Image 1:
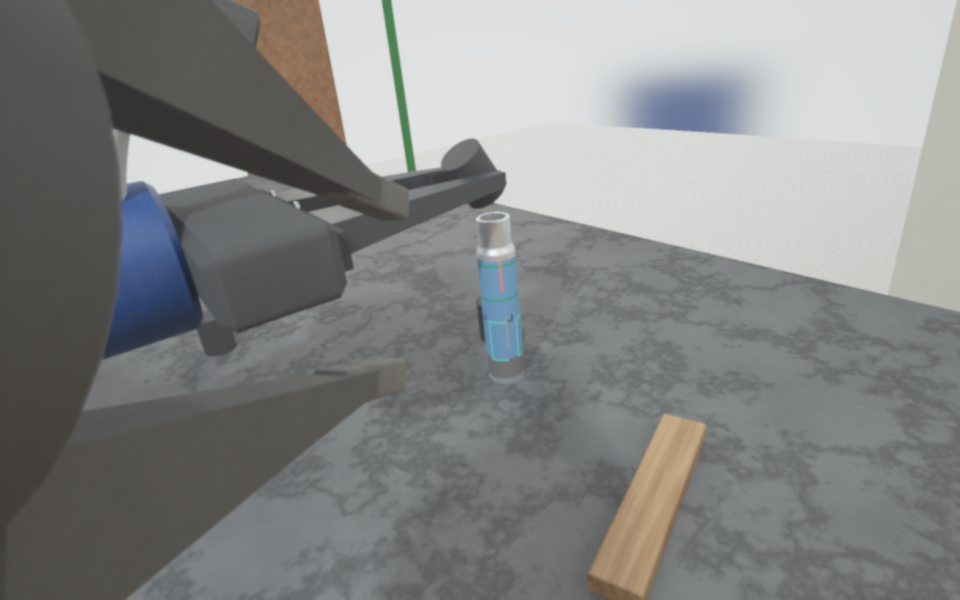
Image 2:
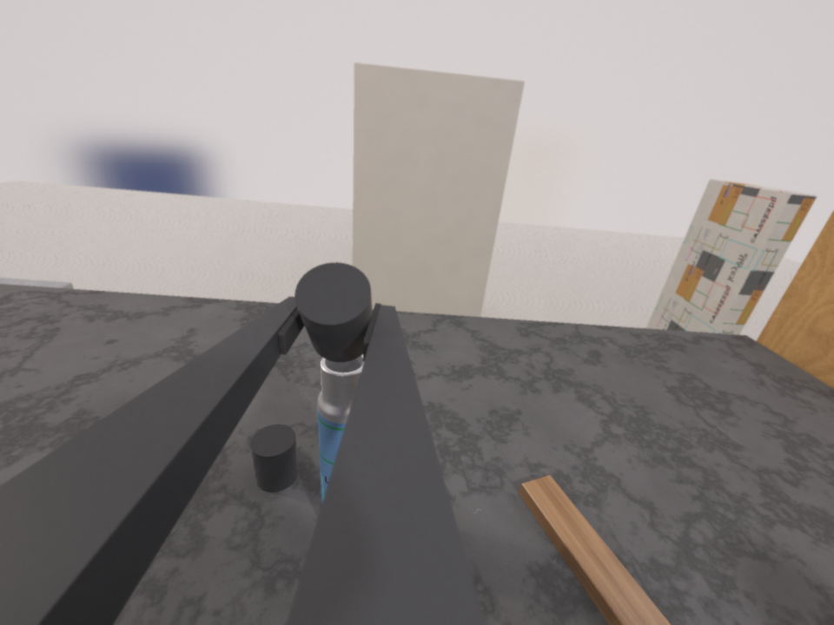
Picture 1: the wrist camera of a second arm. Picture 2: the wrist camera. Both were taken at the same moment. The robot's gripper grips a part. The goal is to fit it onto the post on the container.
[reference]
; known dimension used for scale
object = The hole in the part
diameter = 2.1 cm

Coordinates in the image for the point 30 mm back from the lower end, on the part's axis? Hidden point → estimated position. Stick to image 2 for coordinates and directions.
(333, 292)
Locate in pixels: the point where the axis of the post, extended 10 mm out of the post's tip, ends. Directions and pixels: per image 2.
(344, 341)
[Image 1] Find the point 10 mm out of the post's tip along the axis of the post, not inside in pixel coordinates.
(491, 200)
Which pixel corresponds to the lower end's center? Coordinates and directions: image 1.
(487, 193)
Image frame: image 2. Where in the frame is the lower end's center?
(342, 334)
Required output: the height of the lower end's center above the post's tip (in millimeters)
15 mm
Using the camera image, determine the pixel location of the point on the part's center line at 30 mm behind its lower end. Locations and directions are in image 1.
(460, 154)
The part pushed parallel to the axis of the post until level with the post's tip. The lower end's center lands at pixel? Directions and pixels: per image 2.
(342, 364)
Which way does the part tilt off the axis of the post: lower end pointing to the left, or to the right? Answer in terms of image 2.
right
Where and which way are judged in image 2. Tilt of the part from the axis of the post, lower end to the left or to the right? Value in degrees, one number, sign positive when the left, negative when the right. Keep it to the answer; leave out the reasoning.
-5.5
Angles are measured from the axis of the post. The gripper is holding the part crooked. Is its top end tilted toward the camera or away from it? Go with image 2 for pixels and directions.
toward
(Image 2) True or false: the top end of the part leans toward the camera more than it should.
True
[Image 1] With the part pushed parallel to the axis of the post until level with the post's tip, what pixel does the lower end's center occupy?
(489, 217)
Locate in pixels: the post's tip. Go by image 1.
(492, 216)
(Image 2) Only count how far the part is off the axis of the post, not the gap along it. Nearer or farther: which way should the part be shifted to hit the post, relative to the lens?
Farther
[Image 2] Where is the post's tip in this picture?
(344, 361)
